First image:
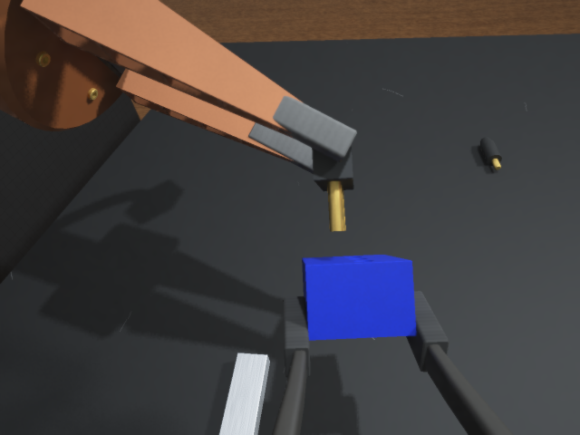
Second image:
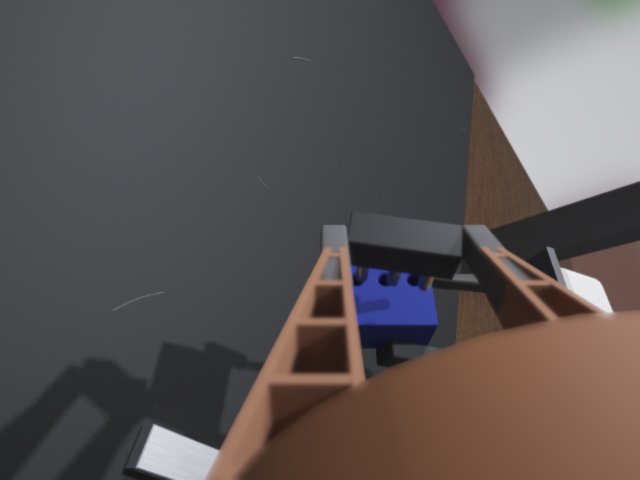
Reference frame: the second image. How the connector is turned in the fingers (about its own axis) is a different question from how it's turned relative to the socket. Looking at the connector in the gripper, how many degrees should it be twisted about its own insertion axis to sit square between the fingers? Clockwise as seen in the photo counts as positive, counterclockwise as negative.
-9°
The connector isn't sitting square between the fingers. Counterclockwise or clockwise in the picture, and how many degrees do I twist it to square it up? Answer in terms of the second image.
Counterclockwise, 9°
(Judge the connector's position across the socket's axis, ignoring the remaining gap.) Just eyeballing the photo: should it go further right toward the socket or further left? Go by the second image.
It should go further left.
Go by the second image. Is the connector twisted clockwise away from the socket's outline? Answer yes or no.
Yes
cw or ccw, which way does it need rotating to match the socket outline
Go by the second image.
ccw
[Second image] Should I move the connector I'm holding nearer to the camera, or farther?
I should move it farther.
